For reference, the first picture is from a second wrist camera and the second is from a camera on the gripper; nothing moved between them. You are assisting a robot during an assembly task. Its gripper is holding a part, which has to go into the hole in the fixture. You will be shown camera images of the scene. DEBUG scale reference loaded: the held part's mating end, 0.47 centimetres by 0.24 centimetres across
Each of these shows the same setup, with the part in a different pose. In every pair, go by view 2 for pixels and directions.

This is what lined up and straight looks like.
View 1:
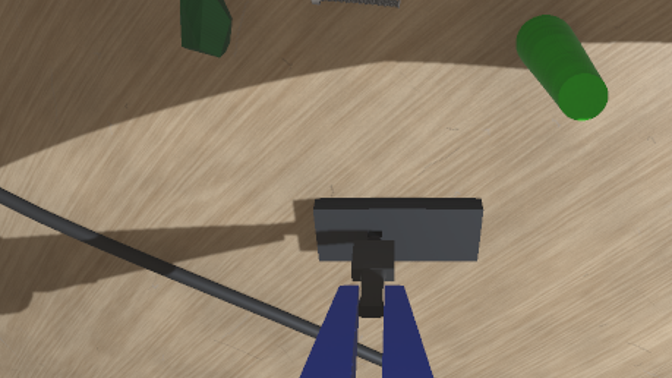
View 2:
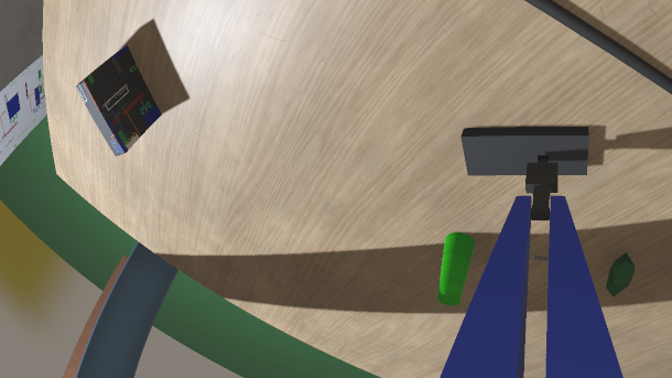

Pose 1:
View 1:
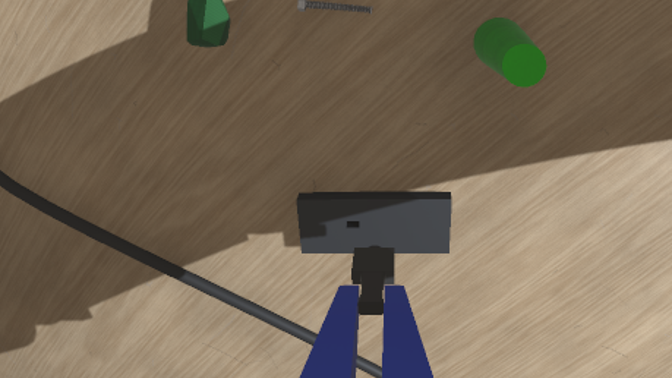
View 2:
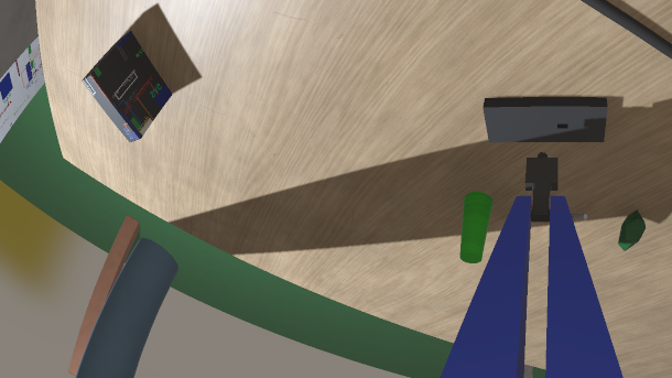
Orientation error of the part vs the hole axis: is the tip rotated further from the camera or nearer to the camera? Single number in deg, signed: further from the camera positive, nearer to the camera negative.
1
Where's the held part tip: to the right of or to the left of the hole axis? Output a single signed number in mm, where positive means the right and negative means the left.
-9
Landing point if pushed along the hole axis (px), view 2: (543, 127)
